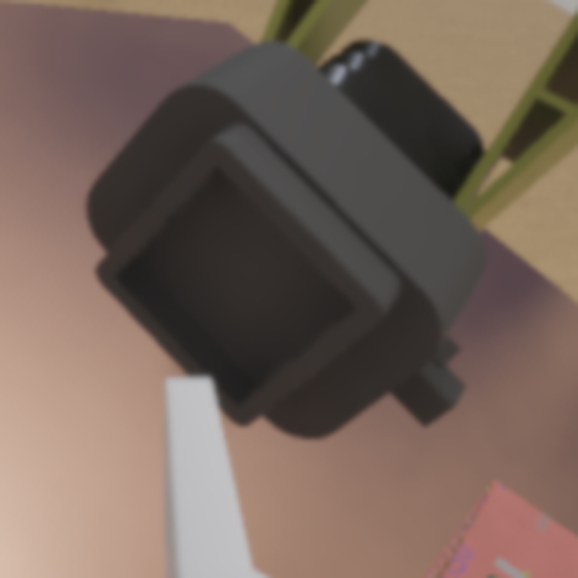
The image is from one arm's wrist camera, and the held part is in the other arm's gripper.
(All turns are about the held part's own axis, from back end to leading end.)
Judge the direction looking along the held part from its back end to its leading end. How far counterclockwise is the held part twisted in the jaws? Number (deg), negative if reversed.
+17
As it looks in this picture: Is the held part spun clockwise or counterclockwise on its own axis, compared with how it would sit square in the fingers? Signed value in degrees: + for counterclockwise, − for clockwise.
-17
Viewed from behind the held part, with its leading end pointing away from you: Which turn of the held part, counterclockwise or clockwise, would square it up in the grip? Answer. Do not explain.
clockwise
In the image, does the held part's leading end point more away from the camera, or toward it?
toward
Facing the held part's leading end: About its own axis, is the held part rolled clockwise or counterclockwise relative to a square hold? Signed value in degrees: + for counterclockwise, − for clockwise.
-17
